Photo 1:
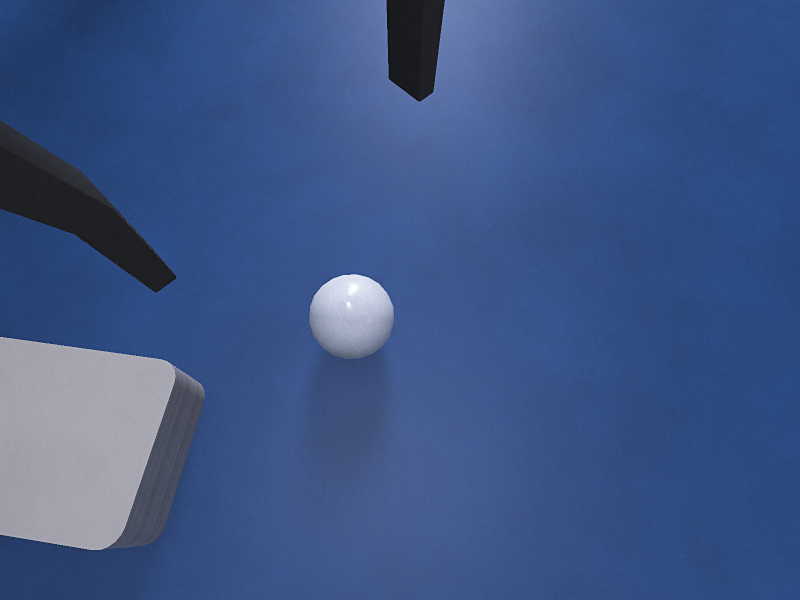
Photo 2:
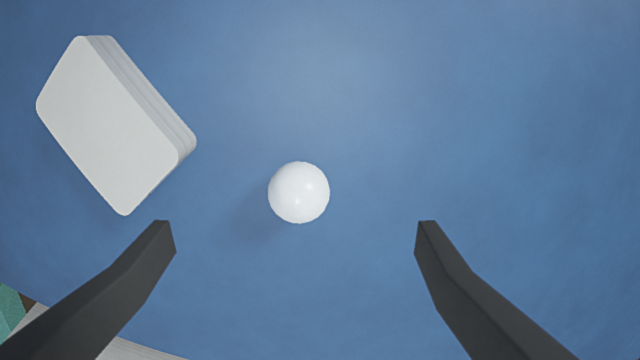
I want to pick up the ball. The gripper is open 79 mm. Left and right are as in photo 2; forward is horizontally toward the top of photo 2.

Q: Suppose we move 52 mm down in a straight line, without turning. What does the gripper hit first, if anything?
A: Nothing
